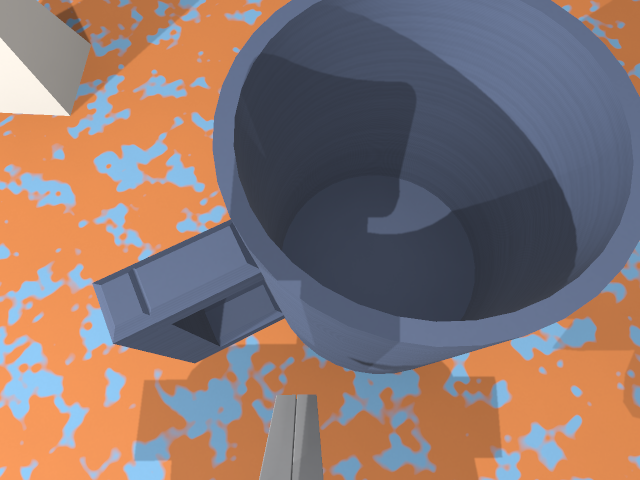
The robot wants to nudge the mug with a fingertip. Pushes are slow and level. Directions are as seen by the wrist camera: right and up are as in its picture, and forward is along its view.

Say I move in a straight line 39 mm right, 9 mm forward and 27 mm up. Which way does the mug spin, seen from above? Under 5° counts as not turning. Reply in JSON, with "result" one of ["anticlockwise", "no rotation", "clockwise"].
{"result": "anticlockwise"}

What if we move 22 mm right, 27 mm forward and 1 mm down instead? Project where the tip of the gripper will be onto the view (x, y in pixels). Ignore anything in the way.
(380, 382)

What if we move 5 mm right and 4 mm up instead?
(322, 400)

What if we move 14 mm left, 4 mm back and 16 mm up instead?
(231, 350)
